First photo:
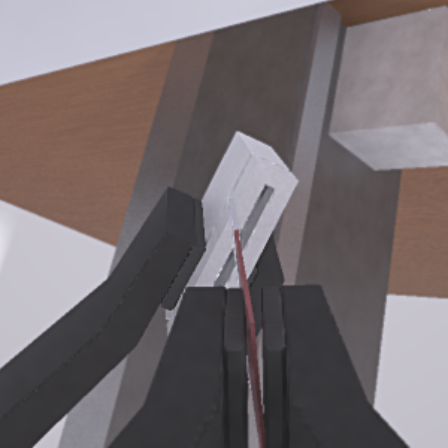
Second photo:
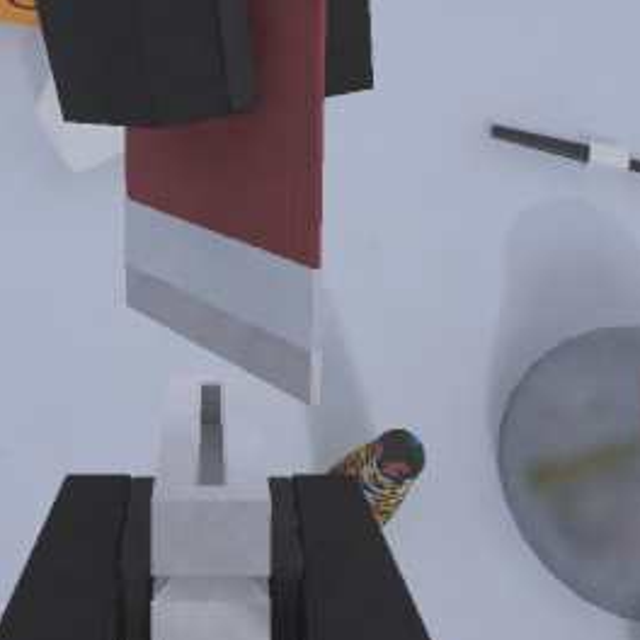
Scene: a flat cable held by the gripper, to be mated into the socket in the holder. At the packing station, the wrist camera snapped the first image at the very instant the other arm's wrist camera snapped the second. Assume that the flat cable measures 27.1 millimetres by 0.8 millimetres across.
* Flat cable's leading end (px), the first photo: (238, 274)
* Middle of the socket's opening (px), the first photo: (232, 260)
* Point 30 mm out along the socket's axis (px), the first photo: (266, 358)
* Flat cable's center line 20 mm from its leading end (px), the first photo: (251, 357)
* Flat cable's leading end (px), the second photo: (211, 348)
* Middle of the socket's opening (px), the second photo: (211, 425)
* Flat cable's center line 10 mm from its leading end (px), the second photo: (210, 228)
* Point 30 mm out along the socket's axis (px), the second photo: (211, 52)
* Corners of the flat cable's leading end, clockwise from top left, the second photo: (127, 306), (135, 304), (317, 402), (307, 405)
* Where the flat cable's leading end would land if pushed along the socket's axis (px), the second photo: (211, 424)
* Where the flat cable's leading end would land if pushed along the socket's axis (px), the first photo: (233, 259)
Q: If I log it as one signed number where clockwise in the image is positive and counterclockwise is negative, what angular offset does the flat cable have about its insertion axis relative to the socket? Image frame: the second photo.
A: -33°
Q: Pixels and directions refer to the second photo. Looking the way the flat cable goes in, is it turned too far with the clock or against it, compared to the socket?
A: Against it
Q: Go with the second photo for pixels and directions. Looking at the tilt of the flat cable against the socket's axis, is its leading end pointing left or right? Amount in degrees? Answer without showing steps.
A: 0°
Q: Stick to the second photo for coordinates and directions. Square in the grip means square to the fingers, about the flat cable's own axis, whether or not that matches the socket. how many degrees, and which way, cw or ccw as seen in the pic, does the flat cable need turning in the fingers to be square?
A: 4° cw
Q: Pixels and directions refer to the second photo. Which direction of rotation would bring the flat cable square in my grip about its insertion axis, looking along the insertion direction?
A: Clockwise
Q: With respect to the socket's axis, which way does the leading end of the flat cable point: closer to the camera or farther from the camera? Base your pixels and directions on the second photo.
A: Farther
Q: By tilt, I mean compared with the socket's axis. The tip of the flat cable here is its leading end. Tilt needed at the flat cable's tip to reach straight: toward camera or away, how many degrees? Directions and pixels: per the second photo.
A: Toward, 8°
